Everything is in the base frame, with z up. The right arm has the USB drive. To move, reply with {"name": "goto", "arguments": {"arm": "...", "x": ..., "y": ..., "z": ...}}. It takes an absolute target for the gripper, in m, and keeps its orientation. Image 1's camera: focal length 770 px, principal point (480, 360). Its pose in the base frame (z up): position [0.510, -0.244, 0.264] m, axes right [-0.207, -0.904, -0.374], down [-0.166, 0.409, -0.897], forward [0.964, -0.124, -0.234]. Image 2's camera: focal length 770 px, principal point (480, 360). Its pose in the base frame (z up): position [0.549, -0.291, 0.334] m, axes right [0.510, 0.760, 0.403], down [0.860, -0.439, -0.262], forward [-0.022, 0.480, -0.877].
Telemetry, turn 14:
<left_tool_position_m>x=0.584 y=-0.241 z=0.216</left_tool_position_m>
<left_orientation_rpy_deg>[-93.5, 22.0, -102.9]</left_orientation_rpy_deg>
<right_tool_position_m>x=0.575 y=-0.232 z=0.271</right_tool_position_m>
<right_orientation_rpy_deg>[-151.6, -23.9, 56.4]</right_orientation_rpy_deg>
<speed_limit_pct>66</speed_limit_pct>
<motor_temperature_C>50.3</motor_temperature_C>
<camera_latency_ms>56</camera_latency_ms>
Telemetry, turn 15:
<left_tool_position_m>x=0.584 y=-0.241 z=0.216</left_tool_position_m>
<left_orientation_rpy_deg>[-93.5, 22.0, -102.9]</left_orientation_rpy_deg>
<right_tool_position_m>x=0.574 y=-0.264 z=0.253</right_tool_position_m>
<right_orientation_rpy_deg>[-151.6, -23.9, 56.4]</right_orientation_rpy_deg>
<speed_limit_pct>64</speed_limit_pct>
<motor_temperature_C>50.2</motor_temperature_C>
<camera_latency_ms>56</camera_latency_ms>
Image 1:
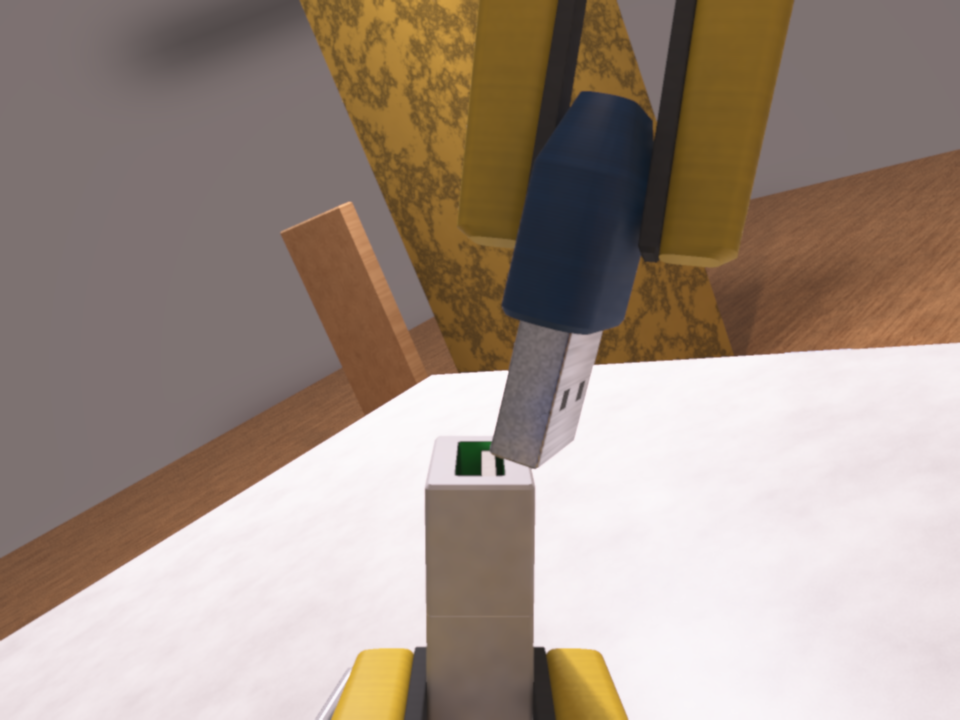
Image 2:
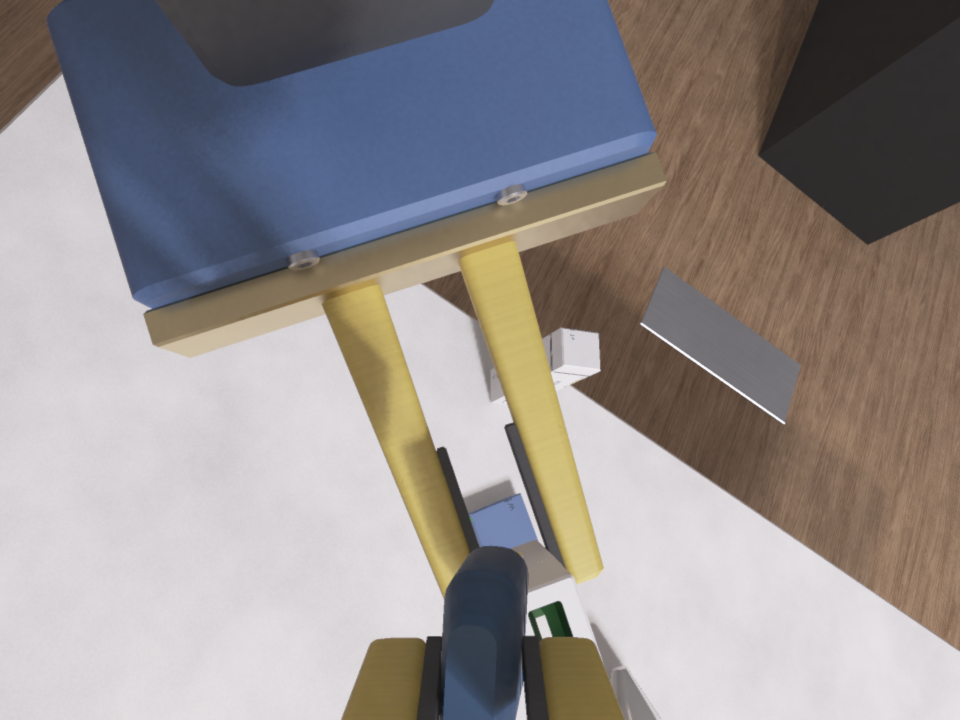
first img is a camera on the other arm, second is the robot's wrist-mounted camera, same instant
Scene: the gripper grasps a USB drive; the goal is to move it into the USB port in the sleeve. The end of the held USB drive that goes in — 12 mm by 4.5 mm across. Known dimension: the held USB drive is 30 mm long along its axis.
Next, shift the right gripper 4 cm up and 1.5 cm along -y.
{"name": "goto", "arguments": {"arm": "right", "x": 0.574, "y": -0.279, "z": 0.293}}
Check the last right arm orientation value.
[-151.6, -23.9, 56.4]
